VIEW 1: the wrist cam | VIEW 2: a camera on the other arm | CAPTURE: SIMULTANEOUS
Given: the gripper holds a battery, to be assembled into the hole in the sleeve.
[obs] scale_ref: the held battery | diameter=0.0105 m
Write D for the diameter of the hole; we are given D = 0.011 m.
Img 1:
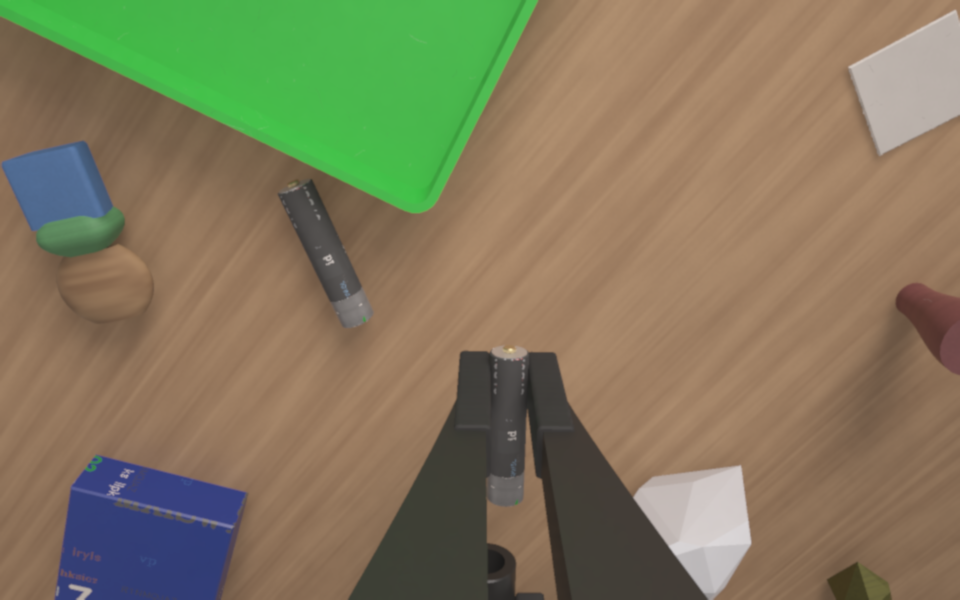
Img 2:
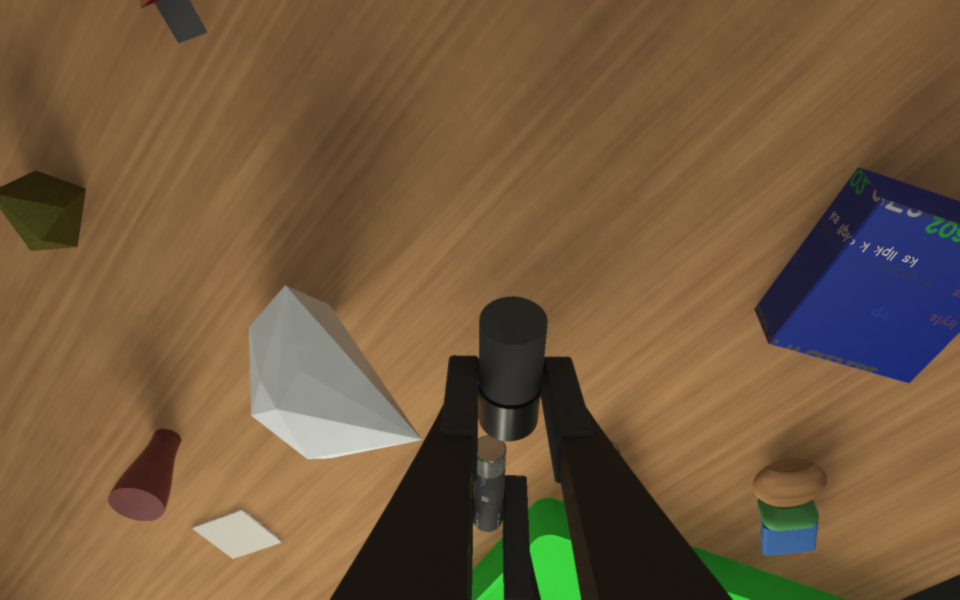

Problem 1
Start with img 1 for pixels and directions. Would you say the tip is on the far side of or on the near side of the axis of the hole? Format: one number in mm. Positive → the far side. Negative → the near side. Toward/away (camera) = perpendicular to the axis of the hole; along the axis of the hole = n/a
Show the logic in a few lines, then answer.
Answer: Img 1: tip at [505, 497], hole at [486, 561]
Img 2: tip at [489, 448], hole at [508, 417]
Let g be the gap along the axis, d the offset away from img 1's camera, and s the offset to the right in img 1
s ≈ 4.9 mm
In img 1 it looks 17.1 mm out along the axis: 0.79 g + 0.61 d - 0.01 s = 17.1
In img 2 it looks 9.8 mm out along the axis: 0.61 g - 0.79 d + 0.08 s = 9.8
Solving: g = 19.4 mm, d = 3.0 mm
So: 3.0
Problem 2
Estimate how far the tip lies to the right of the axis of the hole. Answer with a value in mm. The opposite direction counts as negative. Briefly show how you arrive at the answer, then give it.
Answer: Tip at [505, 497], hole at [486, 561]
Gap along the axis ≈ 19.3 mm
Pushed straight in, it lands at [503, 554]
Its miss has a component of 17.1 px right
Scale that way ≈ 3.46 px/mm
Offset = 17.1 / 3.46 = 4.9 mm
So: 4.9
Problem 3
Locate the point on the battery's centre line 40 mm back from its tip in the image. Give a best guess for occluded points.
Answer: [509, 365]
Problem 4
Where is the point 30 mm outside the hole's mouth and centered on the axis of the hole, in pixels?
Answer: [488, 469]
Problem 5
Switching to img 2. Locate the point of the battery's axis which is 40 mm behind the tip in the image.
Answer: [487, 513]
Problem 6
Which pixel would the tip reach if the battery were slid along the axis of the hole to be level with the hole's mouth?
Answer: [490, 409]
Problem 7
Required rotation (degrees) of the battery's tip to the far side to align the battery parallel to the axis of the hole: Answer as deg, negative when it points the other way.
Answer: 1
